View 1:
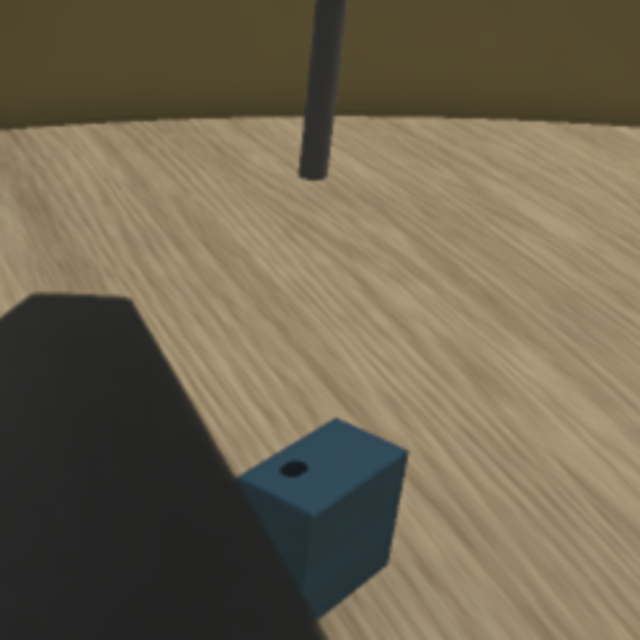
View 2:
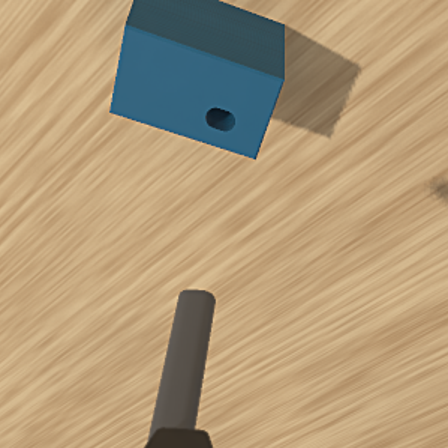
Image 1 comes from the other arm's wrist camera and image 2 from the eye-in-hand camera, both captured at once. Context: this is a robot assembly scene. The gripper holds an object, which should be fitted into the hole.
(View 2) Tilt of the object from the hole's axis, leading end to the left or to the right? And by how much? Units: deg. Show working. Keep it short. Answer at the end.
Leading end at (196, 299)
30 mm back along its center line: (179, 395)
If it were straight, that would be at (185, 396)
The difference has a component of 6.7 px to the left
At about 5.0 px/mm, that's 6.7 / 5.0 = 1.3 mm
Its tail end leans asin(1.3 / 30) = 2° that way, so its leading end points to the right
Answer: right, 2°
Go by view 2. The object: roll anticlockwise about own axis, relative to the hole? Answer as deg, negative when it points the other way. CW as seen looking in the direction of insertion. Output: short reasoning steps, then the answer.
Across its leading end, its midline runs from (178, 298) to (215, 301)
Matched to the hole, that would run from (179, 294) to (214, 305)
So it's rolled about 15° anticlockwise
Answer: 15
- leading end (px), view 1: (312, 176)
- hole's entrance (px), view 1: (294, 468)
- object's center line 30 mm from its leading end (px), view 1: (326, 48)
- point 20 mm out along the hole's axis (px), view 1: (301, 401)
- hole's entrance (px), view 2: (220, 119)
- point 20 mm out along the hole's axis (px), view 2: (216, 155)
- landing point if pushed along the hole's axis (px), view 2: (216, 130)
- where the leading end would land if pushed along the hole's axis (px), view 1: (284, 463)
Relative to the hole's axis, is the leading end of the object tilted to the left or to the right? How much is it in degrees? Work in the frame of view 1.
left, 1°
